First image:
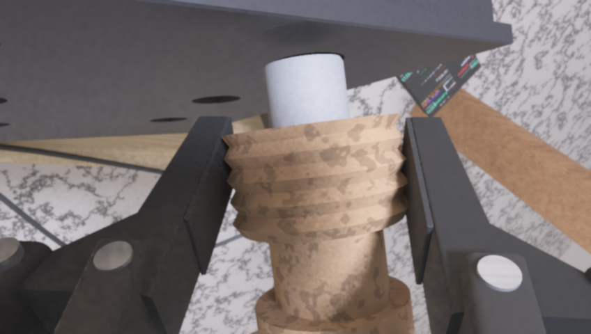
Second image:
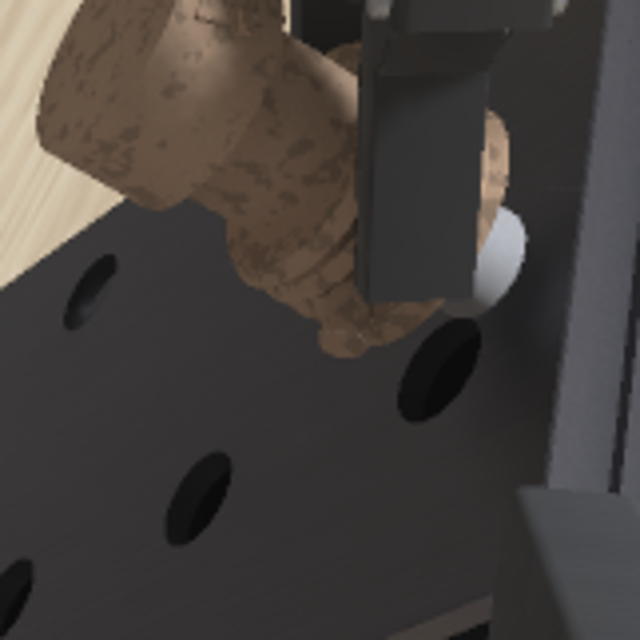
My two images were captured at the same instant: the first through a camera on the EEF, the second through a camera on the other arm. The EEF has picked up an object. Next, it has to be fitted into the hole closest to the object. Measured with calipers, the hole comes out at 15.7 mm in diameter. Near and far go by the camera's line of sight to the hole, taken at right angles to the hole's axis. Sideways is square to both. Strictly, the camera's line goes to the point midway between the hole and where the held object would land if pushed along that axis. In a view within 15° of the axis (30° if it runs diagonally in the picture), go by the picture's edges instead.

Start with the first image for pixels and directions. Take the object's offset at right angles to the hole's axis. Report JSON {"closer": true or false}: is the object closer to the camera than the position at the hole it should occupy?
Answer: {"closer": true}
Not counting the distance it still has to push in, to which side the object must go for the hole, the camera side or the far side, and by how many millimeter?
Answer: To the far side, 14 mm.
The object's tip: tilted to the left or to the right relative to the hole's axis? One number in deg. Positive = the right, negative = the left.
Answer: -2
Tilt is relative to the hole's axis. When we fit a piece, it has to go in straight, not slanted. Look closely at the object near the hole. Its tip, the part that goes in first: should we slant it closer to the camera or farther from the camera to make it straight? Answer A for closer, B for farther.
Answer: B
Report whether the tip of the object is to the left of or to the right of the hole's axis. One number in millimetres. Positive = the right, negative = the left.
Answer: -1
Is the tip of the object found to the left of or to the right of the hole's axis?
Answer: left
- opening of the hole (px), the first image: (308, 61)
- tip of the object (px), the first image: (302, 63)
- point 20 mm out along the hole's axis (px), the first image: (317, 152)
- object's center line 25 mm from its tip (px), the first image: (318, 195)
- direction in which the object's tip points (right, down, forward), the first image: [-0.13, -0.99, -0.05]
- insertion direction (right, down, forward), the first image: [-0.09, -1.00, -0.01]
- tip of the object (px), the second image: (486, 267)
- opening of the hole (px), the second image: (438, 369)
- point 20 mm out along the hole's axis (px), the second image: (321, 293)
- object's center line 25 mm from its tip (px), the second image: (335, 175)
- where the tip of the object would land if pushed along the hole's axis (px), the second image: (505, 280)
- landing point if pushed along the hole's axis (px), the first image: (300, 45)
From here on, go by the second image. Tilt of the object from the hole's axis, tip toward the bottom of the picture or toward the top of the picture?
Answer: up
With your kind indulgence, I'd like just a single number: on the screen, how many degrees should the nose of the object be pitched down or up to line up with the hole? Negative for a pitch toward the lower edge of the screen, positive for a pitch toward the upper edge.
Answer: -3°
